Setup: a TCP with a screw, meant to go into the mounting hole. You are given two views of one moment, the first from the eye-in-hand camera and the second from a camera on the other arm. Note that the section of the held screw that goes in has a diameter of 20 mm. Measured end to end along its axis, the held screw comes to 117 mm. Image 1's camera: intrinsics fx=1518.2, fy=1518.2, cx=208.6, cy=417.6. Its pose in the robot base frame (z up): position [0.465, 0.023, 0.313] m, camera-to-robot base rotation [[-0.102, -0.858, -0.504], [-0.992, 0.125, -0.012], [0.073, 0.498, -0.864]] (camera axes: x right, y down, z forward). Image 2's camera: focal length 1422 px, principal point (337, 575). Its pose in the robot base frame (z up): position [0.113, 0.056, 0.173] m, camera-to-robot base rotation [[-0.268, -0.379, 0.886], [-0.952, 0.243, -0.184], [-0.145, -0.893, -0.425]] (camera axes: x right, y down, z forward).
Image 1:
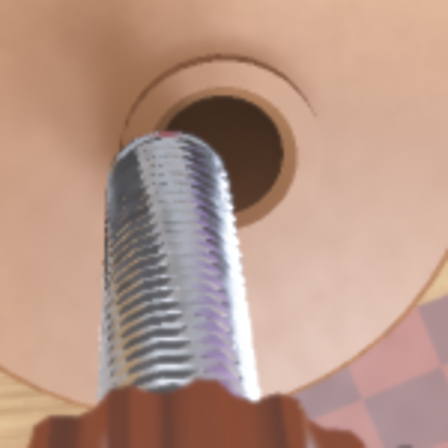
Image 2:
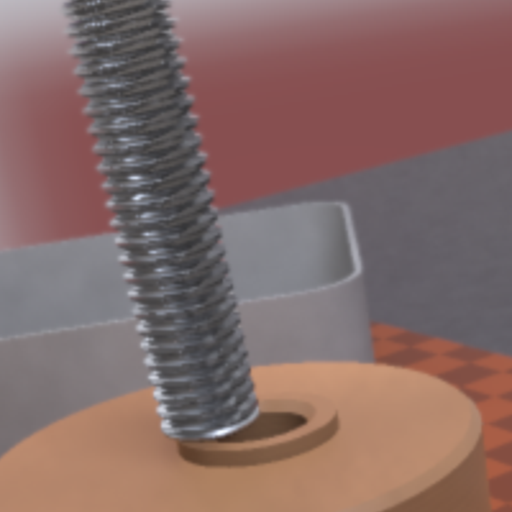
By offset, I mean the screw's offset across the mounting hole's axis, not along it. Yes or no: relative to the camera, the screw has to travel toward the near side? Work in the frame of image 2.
No
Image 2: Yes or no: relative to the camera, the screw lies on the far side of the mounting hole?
No
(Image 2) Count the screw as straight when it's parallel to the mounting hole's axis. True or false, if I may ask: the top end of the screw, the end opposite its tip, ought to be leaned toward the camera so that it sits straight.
False
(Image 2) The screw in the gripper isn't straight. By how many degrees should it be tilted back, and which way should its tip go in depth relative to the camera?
2°, tip toward the camera
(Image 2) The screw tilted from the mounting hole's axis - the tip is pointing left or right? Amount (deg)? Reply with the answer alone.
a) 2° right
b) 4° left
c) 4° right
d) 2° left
a
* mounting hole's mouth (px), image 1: (221, 160)
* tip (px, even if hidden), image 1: (167, 186)
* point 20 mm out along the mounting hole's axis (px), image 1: (232, 208)
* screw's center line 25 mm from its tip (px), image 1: (171, 256)
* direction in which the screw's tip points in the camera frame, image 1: [-0.04, -0.54, 0.84]
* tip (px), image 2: (211, 423)
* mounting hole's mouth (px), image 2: (255, 420)
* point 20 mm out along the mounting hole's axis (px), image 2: (238, 322)
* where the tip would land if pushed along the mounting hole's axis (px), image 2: (213, 433)
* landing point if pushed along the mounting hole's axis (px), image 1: (167, 181)
